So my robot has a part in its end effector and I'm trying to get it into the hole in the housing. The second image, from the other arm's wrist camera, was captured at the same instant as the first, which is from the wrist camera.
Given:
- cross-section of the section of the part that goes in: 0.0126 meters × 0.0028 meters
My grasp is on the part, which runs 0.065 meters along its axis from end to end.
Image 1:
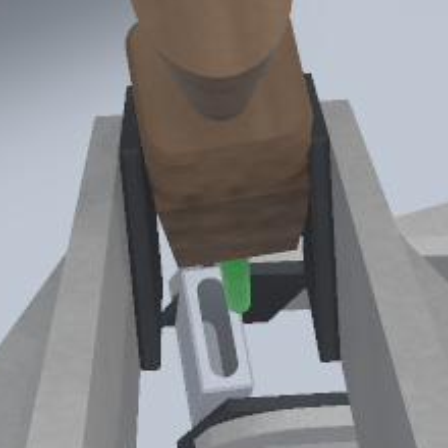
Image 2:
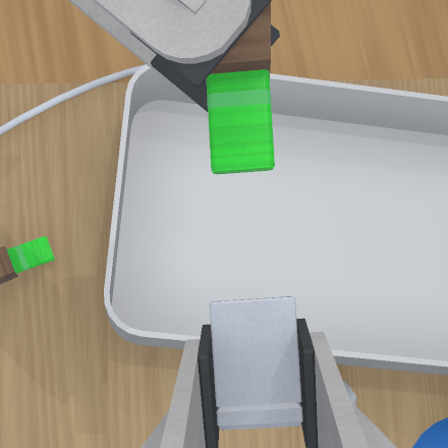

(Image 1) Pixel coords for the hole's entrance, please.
(217, 326)

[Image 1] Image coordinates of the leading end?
(230, 262)

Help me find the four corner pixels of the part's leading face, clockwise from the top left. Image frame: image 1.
(210, 217), (232, 213), (251, 309), (228, 313)

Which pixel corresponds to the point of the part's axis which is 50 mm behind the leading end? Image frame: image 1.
(215, 67)

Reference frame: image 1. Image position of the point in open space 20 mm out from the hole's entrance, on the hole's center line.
(227, 276)

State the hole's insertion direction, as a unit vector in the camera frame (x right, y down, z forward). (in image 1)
[0.05, 0.47, 0.88]

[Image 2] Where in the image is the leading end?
(243, 170)

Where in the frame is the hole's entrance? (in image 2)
(251, 299)

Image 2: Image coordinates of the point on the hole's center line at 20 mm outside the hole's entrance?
(245, 198)

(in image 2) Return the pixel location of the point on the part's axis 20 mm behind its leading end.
(237, 72)

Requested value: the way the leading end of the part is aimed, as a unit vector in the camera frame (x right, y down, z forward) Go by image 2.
[0.05, 1.00, -0.06]

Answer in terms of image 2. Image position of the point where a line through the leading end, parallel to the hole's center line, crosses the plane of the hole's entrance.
(251, 299)

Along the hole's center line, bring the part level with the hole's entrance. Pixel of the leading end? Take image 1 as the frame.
(217, 327)

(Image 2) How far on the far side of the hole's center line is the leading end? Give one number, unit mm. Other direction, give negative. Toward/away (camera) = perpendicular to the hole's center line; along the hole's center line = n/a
0.0

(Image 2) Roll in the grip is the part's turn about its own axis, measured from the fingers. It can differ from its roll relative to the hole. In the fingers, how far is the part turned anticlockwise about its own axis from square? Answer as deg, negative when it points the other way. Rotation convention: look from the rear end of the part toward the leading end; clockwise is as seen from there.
+6

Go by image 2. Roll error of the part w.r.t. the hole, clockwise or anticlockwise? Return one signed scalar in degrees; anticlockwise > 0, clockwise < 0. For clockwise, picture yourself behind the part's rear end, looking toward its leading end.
0

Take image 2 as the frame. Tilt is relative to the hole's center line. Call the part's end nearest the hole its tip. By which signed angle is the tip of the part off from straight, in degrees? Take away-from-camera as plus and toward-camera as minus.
-5°

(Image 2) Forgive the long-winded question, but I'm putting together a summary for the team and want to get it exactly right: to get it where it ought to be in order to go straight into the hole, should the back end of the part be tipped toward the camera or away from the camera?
Toward
